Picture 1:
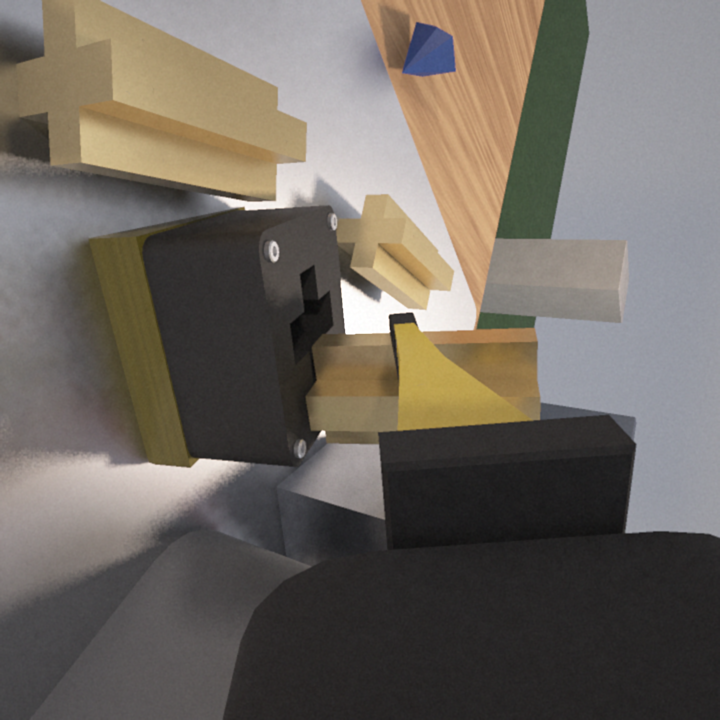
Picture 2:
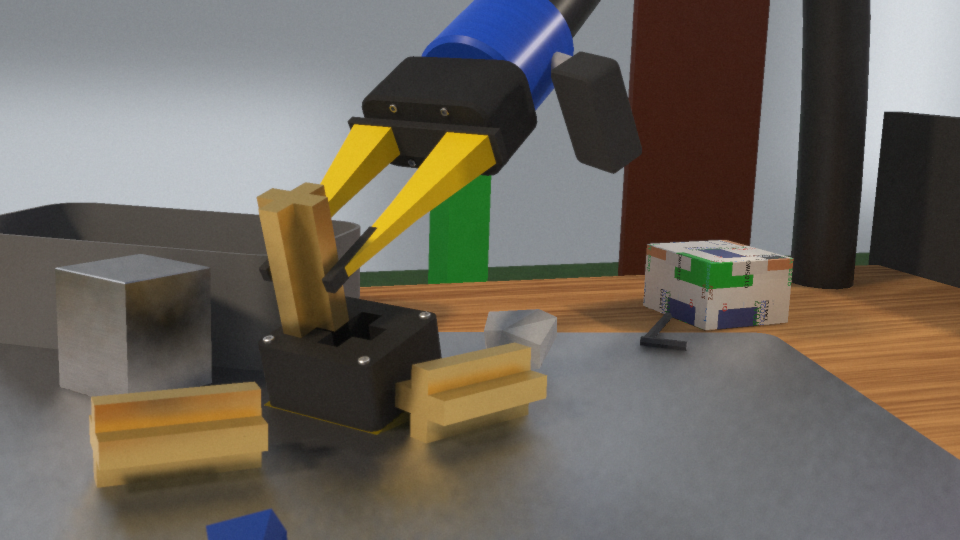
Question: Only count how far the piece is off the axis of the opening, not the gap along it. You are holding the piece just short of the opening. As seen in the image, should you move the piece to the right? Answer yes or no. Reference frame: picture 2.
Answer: Yes
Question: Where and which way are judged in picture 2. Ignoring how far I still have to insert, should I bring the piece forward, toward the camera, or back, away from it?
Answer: I should bring it forward.
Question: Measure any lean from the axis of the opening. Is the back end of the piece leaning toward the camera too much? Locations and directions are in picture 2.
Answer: Yes
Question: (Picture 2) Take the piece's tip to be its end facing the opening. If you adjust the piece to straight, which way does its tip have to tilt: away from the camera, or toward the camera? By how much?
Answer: Toward the camera, 3 degrees
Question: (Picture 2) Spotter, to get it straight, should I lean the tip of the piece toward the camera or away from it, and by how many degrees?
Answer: Toward the camera, 3°
